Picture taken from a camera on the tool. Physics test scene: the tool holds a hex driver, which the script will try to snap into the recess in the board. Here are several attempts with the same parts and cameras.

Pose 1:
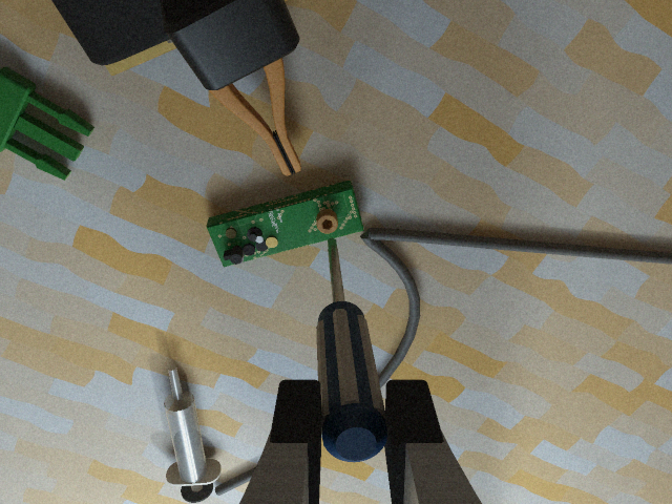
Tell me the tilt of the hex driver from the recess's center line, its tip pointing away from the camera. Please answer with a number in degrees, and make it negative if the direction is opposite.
8.6

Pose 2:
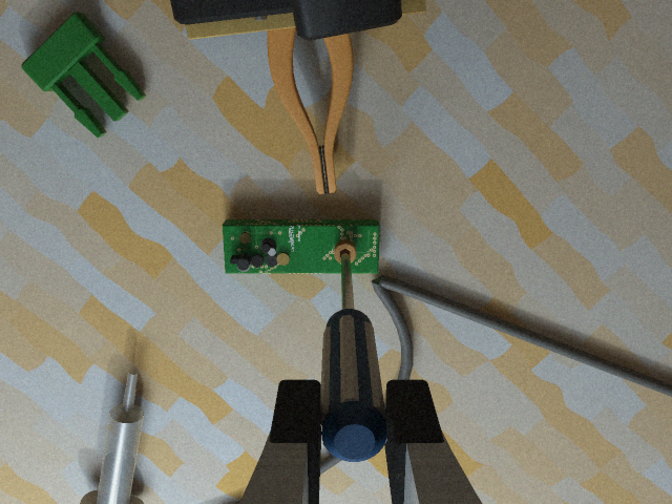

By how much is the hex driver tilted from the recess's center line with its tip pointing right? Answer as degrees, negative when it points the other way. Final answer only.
0.0

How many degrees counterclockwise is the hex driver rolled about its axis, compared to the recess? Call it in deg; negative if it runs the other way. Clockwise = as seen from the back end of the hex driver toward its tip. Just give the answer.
0.0

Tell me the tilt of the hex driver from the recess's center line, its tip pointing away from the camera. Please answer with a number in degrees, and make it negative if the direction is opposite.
0.0

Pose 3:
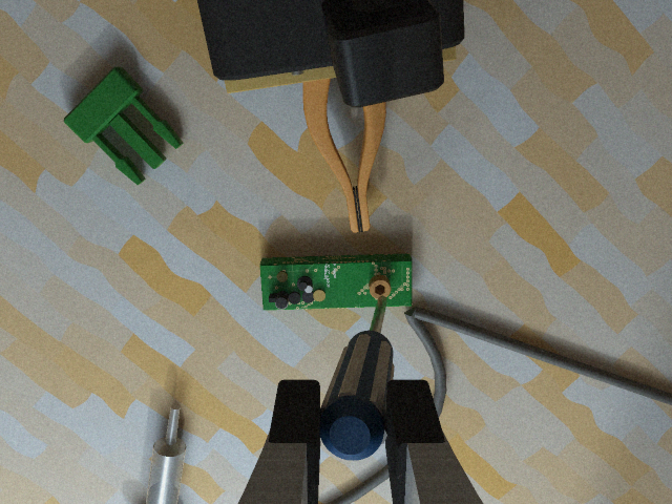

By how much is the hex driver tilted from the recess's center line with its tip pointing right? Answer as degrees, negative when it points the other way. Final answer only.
5.6

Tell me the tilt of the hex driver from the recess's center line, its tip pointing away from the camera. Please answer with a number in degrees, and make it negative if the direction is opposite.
10.5

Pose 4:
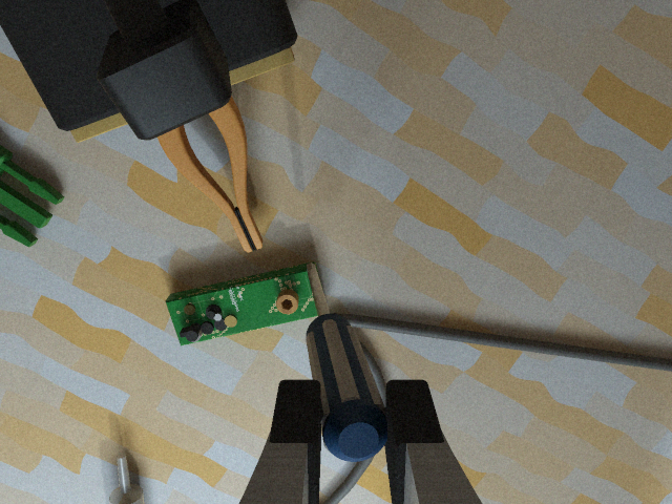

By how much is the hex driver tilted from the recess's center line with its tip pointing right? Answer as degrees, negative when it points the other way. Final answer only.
-6.5

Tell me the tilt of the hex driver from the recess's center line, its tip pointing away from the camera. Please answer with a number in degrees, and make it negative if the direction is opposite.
3.1
